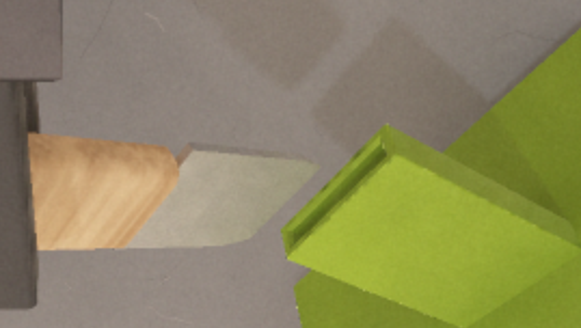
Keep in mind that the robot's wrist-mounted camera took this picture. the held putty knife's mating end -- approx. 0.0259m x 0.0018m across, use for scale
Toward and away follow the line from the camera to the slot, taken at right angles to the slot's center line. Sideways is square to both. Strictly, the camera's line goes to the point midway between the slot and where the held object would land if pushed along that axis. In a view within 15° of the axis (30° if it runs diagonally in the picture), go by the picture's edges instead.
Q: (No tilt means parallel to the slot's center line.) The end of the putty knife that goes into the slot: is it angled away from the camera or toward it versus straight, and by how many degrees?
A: Away from the camera, 24°
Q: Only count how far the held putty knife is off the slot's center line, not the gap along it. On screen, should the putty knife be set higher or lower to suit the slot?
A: higher
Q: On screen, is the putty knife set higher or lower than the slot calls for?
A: lower
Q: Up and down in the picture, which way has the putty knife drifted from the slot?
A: Down
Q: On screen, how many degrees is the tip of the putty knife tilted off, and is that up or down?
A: 12°, up
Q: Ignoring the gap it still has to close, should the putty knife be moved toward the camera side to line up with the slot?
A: No
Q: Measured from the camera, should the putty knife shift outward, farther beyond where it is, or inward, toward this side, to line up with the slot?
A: Outward
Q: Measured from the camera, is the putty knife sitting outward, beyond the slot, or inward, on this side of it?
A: Inward
